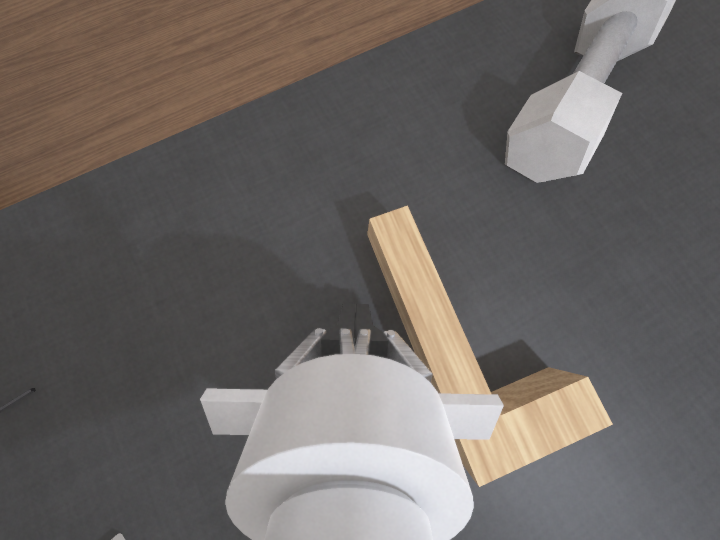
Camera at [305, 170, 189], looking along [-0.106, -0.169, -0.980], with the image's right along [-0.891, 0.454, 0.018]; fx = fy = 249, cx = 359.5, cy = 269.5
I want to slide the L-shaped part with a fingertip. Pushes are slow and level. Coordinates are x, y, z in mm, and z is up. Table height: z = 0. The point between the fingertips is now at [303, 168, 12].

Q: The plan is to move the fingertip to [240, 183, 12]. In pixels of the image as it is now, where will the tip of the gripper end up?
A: [444, 294]

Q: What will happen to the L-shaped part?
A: It slides, and turns clockwise by about 15° (seen from above).
